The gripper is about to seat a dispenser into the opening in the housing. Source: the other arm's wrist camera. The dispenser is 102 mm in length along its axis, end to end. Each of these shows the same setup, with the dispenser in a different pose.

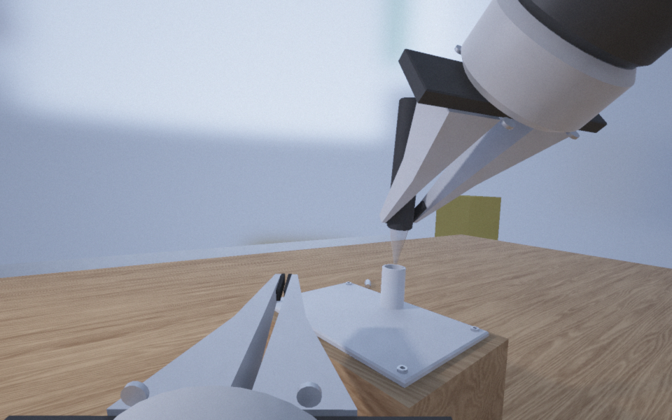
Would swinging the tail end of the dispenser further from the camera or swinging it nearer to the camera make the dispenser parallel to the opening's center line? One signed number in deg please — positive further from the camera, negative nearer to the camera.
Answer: +6.3

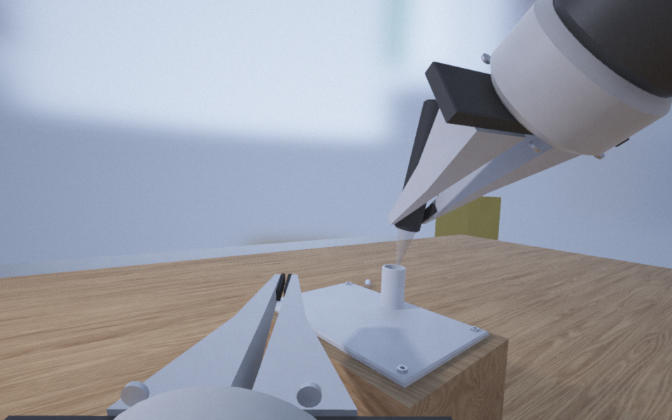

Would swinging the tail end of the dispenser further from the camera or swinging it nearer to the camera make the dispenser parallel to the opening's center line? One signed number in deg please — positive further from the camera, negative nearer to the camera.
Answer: +2.1

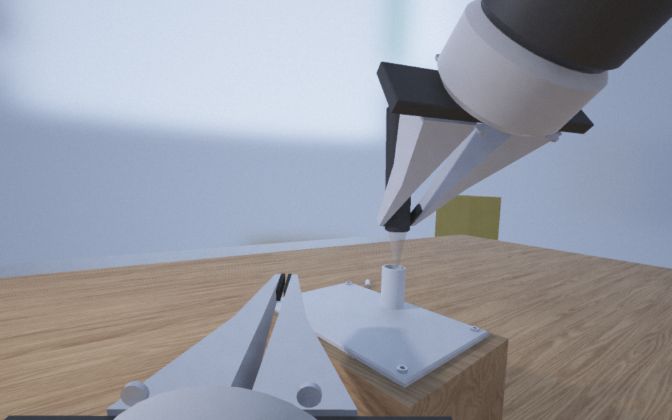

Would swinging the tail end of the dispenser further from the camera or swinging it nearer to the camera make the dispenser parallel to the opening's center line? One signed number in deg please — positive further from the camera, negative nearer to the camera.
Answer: +1.5

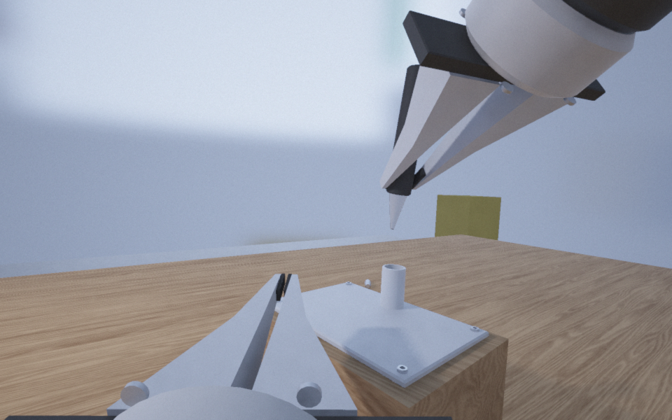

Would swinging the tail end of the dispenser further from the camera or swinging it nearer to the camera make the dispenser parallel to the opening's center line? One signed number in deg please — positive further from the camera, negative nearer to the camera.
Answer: +4.7

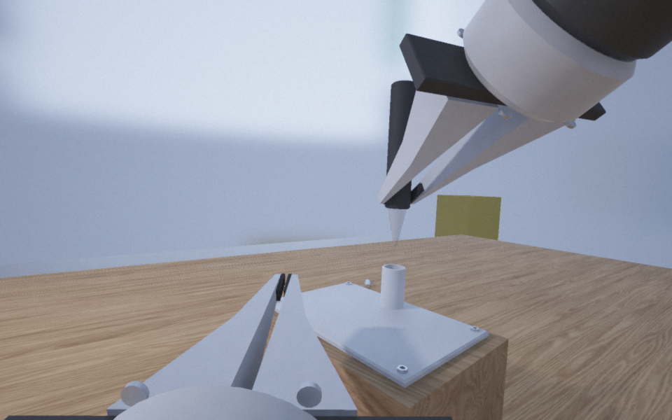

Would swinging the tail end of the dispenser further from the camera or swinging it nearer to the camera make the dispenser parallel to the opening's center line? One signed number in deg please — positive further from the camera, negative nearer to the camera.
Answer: 0.0

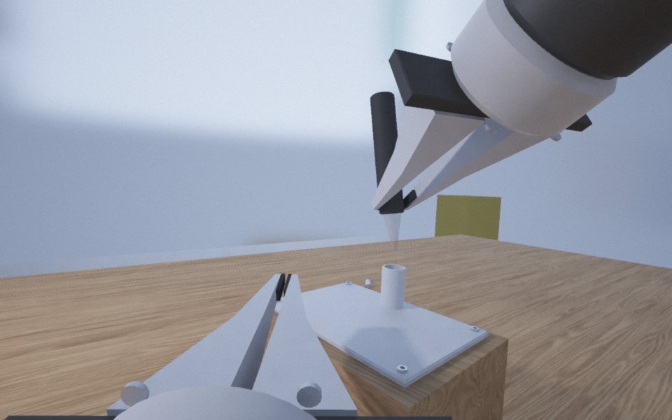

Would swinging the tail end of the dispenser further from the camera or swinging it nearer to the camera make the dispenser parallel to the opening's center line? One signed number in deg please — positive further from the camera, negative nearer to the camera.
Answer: -4.8

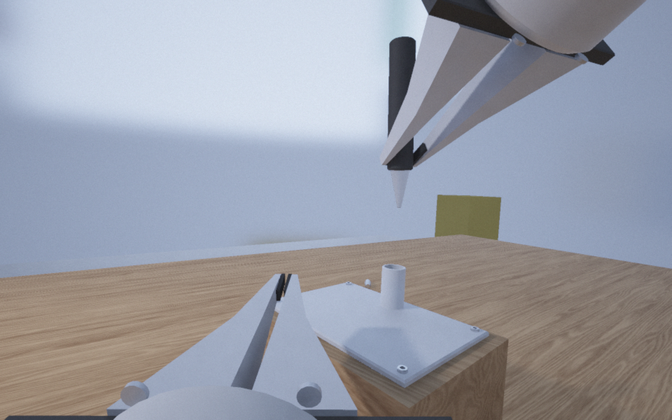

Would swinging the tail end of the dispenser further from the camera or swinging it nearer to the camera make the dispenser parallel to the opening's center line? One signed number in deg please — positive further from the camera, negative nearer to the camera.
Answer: +1.2
